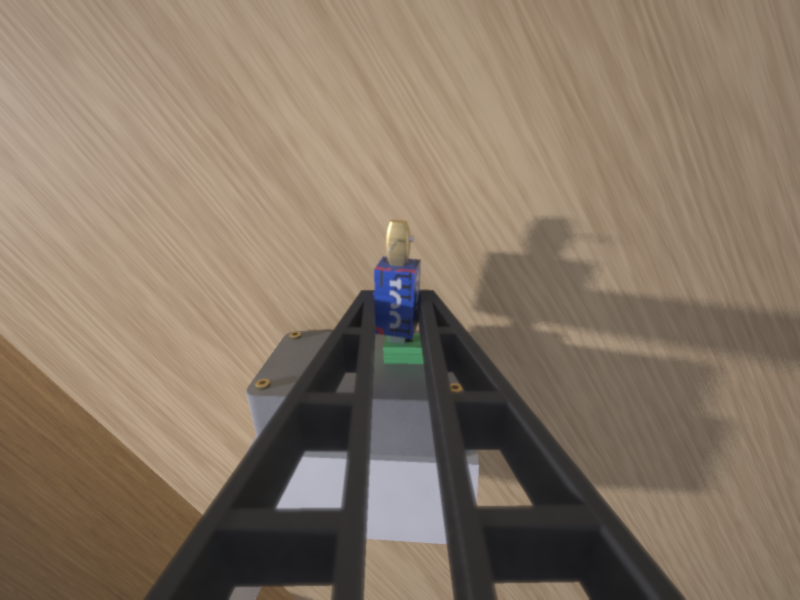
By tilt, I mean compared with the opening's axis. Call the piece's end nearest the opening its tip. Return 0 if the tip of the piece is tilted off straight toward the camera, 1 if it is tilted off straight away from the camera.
1
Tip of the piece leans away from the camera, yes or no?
Yes
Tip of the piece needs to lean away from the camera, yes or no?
No
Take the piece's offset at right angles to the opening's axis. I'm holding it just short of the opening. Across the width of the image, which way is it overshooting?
To the left.
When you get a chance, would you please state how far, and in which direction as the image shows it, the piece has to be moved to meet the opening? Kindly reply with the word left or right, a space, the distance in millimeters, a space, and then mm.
right 2.5 mm
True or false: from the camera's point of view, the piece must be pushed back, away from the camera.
True
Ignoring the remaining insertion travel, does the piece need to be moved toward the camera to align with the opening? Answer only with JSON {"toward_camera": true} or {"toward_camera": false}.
{"toward_camera": false}
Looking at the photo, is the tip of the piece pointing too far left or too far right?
It's pointing too far left.
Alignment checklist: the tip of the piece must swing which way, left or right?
right
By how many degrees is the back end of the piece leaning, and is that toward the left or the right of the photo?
3°, toward the right.
